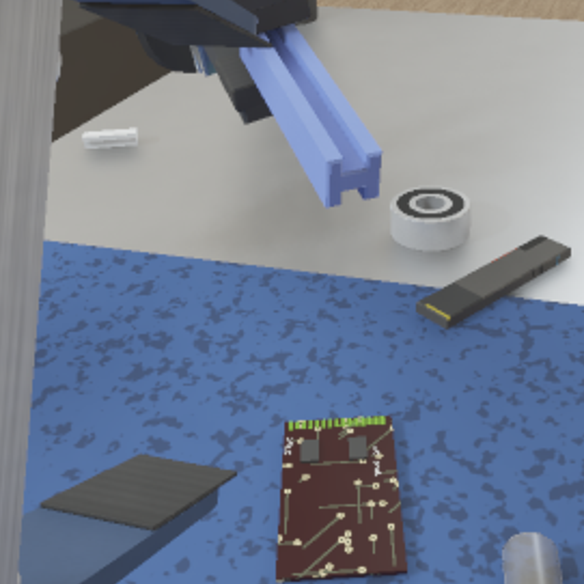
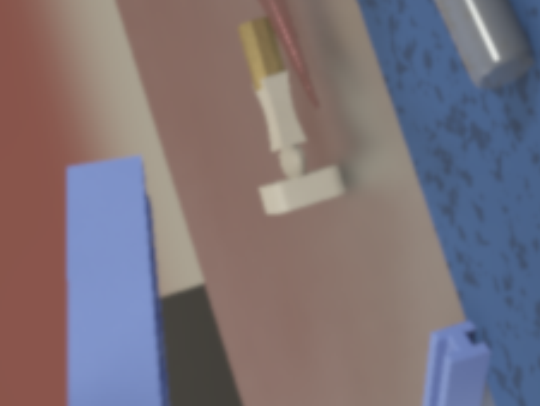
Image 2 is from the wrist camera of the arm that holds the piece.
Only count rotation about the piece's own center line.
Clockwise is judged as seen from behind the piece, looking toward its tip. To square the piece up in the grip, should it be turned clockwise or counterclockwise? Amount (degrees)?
clockwise, 10°
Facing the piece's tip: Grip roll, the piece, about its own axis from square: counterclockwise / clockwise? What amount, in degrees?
clockwise, 10°
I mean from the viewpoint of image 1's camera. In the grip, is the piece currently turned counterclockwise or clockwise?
clockwise
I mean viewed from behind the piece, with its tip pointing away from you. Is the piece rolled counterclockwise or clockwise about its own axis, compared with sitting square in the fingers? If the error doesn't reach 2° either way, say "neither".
counterclockwise
